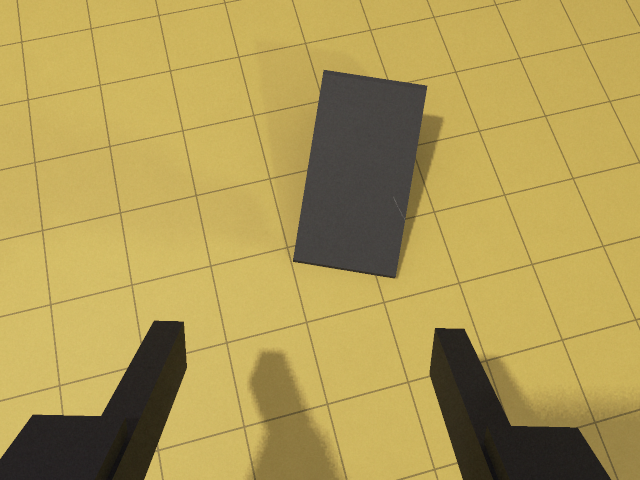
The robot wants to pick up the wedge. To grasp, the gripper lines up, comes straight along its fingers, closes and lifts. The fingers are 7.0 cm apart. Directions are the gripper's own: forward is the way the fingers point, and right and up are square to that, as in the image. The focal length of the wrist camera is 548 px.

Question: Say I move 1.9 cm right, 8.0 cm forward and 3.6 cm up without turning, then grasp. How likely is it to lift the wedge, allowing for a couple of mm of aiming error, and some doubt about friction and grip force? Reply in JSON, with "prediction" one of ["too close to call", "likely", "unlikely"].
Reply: {"prediction": "too close to call"}

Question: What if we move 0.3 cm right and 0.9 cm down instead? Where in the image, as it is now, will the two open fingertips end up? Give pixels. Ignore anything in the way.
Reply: (196, 371) and (437, 377)

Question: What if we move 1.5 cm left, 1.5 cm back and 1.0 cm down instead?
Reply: (118, 405) and (382, 411)

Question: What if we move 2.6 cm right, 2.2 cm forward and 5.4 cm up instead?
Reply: (283, 142) and (526, 150)
